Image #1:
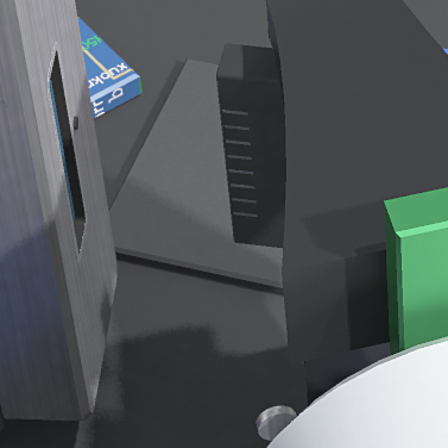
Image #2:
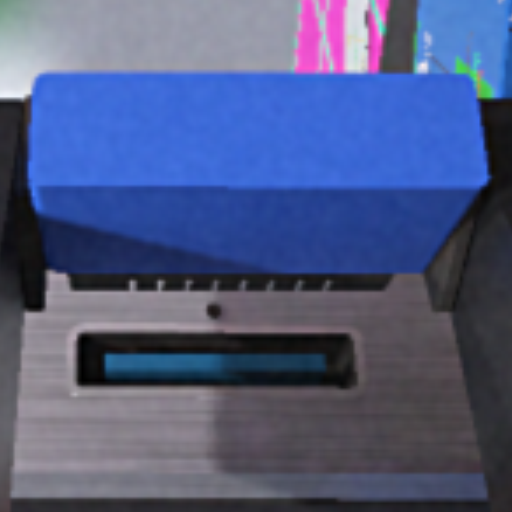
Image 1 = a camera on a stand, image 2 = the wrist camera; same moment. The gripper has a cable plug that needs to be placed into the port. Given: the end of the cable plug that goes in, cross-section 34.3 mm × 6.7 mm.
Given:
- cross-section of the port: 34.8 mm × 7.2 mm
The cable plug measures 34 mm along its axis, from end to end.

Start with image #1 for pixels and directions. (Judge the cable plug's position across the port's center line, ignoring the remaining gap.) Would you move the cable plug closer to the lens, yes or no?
Yes
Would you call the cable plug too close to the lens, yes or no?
No
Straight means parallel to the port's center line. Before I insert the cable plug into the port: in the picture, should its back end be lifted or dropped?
Lifted
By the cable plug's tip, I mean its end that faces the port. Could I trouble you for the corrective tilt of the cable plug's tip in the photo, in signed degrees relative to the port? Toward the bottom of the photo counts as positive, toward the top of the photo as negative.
+4°
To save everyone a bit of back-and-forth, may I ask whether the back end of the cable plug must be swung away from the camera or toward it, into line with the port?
Away
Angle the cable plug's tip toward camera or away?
toward
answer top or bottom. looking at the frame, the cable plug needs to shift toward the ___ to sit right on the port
bottom
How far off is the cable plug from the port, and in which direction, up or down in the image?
2 mm up
